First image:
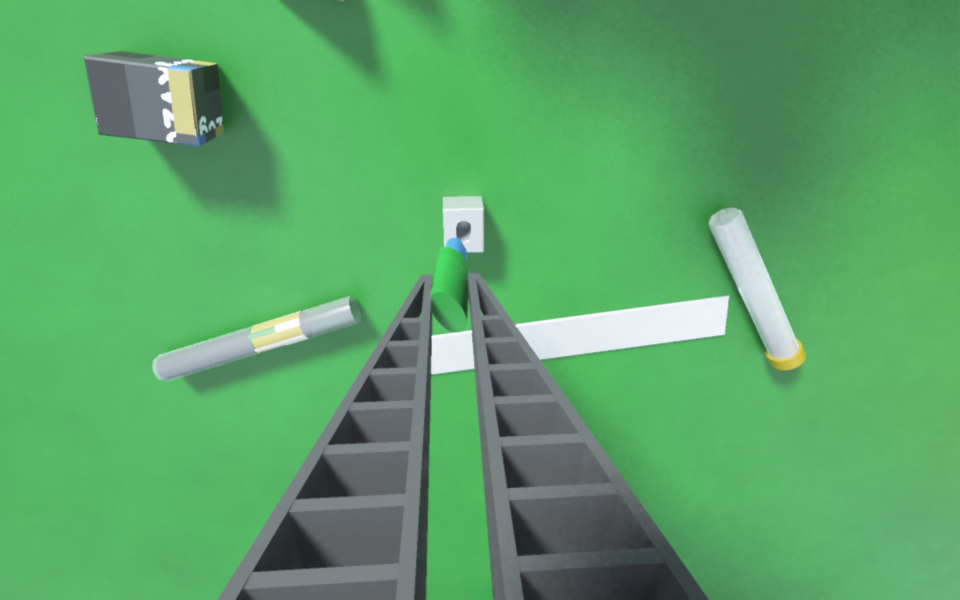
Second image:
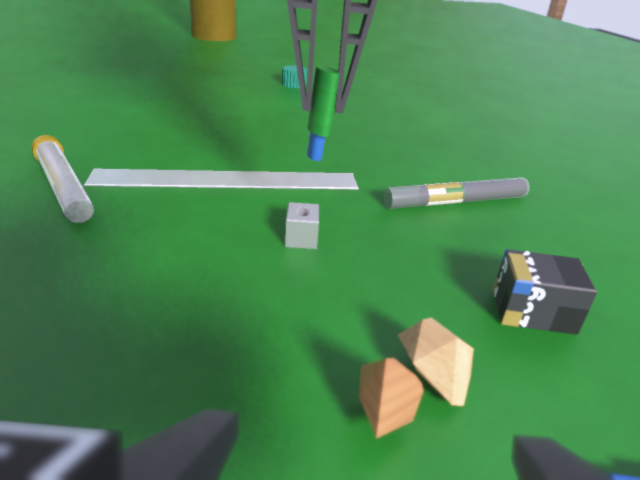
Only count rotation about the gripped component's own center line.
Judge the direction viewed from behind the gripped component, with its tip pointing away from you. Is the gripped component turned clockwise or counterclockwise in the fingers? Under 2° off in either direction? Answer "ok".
Counterclockwise
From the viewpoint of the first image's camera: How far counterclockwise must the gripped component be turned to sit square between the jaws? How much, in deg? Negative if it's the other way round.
-28
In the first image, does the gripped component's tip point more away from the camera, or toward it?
Away
